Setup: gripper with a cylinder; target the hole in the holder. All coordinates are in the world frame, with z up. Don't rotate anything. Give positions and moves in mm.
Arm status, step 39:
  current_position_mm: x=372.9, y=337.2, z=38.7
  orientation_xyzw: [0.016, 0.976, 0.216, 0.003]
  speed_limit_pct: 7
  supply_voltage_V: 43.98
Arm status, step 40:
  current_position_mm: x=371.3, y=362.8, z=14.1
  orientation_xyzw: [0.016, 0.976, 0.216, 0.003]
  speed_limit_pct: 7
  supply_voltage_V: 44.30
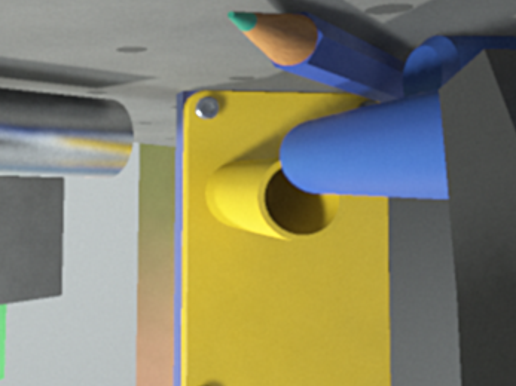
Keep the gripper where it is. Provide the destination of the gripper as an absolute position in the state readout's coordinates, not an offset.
x=371.3, y=362.8, z=14.1
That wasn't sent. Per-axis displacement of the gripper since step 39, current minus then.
x=-1.6, y=25.6, z=-24.6
